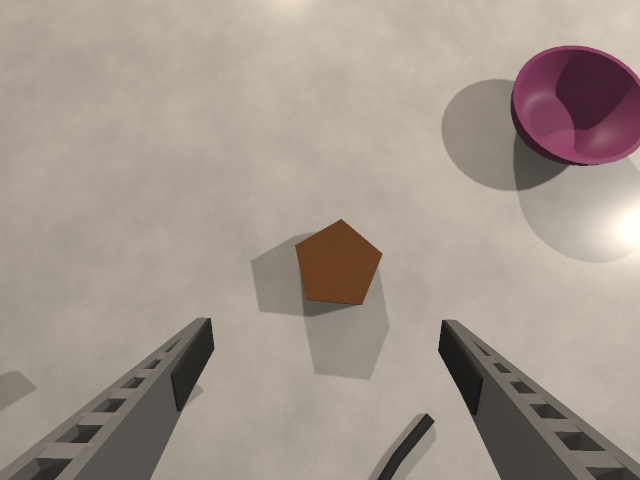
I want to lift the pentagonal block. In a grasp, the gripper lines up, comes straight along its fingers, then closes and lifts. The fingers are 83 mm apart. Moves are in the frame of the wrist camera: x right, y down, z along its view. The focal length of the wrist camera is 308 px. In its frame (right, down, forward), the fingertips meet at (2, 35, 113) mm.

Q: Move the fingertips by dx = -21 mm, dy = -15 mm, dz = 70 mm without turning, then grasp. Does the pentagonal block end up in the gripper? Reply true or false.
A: false

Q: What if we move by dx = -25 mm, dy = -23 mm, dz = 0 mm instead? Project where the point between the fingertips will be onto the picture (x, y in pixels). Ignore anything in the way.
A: (256, 272)

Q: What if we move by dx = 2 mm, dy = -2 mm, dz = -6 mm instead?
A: (332, 335)

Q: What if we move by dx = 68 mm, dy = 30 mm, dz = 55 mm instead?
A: (447, 358)

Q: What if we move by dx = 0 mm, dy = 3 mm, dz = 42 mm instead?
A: (324, 314)

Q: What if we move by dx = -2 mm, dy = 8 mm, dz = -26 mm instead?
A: (319, 390)

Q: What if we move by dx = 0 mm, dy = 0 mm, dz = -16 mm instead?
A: (326, 349)

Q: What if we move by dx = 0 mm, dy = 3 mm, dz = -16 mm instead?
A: (326, 360)

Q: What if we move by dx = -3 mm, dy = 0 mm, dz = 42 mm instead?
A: (318, 308)
